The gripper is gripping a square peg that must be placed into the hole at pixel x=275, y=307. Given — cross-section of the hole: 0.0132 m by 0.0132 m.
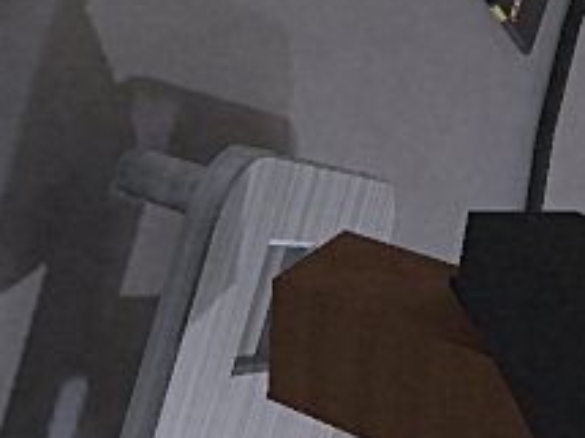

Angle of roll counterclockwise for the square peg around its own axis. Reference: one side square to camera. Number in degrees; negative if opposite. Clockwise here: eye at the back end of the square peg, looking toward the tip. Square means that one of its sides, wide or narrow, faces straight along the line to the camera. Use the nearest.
33
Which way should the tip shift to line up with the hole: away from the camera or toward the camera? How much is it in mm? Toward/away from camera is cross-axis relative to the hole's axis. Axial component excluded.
Away, 17.3 mm
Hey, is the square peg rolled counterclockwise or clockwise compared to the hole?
Counterclockwise
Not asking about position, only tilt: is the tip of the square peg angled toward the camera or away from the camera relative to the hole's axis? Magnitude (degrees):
Away, 8°
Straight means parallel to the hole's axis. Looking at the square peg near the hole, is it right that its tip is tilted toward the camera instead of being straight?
No
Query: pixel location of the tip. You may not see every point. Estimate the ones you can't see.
[306, 312]
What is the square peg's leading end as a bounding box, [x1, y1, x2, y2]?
[267, 229, 344, 398]
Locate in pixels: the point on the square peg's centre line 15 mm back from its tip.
[463, 371]
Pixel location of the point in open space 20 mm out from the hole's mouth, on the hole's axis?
[465, 375]
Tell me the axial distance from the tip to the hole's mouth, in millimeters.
8.8 mm
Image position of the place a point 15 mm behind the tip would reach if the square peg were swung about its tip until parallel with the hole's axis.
[470, 371]
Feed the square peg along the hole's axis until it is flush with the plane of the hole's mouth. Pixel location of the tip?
[220, 281]
